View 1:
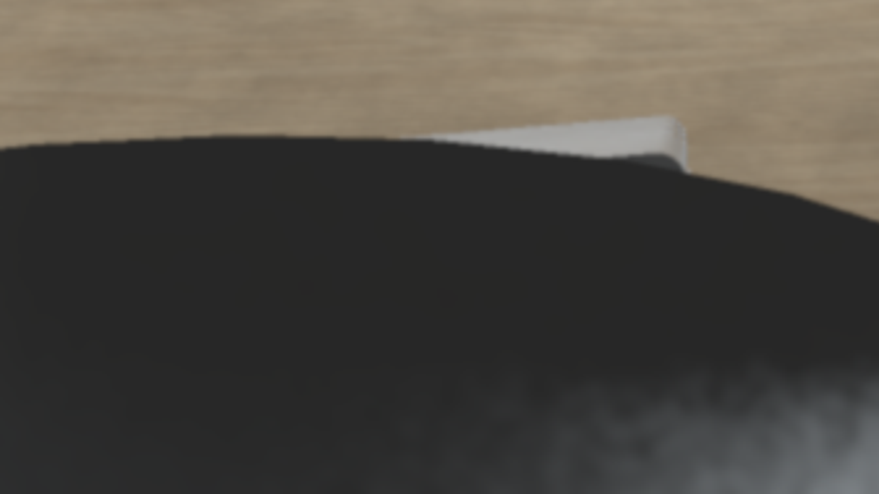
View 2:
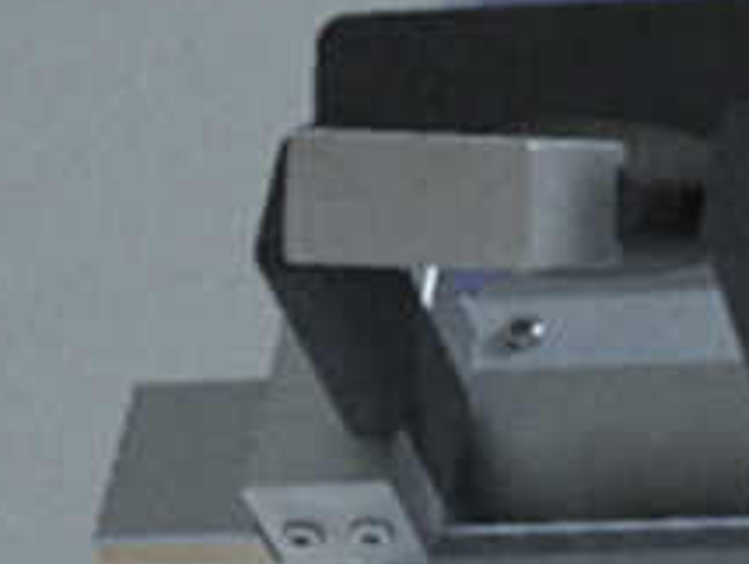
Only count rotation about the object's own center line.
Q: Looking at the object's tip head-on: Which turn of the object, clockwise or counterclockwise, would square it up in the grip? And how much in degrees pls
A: 4.8 deg counterclockwise
